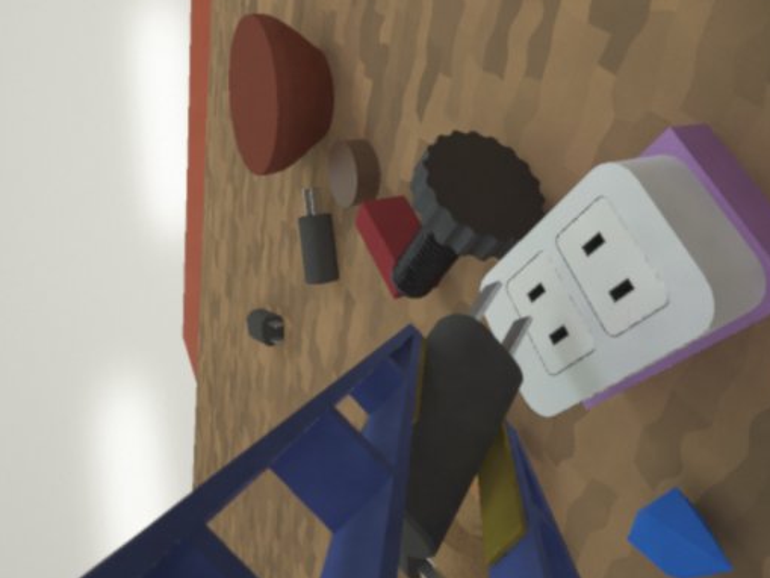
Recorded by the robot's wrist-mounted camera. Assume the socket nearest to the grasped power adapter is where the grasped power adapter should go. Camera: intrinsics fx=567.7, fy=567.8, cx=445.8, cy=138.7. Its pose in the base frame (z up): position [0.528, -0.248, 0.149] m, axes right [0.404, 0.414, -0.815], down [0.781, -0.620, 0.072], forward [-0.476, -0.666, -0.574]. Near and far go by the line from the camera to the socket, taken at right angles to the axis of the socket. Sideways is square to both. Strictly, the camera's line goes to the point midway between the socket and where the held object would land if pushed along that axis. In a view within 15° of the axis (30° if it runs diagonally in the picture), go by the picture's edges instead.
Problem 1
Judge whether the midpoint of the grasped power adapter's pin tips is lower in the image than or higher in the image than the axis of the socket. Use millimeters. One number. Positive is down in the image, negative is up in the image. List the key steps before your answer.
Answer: Leading end at [509, 301], socket at [547, 313]
Gap along the axis ≈ 10.3 mm
Pushed straight in, it lands at [536, 292]
Its miss has a component of 22.9 px up in the image
Scale that way ≈ 3.76 px/mm
Offset = 22.9 / 3.76 = 6.1 mm
=> -6.1
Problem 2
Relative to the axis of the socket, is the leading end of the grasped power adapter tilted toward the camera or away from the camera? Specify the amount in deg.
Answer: Away, 7°
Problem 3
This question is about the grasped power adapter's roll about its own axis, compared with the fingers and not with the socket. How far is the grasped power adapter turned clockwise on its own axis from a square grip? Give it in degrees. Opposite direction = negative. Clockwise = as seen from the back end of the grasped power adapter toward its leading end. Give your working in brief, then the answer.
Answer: Across its leading end, its midline runs from [492, 282] to [525, 320]
Square in the fingers, that would run from [490, 283] to [527, 320]
So it's rolled about 6° clockwise
=> 6
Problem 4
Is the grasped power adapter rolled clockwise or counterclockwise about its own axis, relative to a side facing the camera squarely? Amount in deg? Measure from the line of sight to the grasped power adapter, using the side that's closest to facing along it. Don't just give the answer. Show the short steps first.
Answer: Across its leading end, its midline runs from [492, 282] to [525, 320]
Square to the camera, that would run from [487, 286] to [531, 316]
So it's rolled about 25° clockwise
=> Clockwise, 25°
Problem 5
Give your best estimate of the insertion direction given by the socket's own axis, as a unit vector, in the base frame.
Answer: [0.00, 0.00, -1.00]
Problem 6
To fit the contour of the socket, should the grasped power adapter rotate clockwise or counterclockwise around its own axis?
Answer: Counterclockwise
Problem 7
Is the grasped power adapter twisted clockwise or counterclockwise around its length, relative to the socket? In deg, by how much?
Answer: Clockwise, 15°
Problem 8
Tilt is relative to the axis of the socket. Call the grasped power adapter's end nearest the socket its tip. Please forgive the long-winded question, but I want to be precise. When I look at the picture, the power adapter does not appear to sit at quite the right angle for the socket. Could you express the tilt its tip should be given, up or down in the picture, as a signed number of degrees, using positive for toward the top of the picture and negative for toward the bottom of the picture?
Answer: -31°
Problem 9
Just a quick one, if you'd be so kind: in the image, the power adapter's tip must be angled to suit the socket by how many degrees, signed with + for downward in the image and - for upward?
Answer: +31°
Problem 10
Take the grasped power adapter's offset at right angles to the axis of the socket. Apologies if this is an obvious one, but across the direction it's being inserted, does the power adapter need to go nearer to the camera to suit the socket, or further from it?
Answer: nearer
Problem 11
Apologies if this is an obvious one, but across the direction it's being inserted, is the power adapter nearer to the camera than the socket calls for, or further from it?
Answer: further
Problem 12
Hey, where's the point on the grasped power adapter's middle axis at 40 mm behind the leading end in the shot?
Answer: [434, 426]
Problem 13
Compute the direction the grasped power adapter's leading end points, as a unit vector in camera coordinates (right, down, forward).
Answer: [0.49, -0.48, 0.72]
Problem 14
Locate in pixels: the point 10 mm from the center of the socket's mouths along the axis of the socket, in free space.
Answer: [520, 322]
